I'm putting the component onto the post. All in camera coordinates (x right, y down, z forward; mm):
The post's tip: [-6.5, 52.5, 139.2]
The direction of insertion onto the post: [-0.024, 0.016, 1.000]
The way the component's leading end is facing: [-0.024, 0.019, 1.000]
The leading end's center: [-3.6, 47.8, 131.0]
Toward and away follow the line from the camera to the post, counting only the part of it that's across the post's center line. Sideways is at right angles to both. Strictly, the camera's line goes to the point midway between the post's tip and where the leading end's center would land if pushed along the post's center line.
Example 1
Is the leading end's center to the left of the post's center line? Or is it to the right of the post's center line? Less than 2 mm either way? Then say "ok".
Right
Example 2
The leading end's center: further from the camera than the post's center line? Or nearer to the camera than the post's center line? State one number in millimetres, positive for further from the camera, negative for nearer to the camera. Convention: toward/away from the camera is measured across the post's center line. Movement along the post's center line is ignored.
-4.6
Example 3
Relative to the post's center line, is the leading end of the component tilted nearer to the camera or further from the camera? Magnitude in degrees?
0°
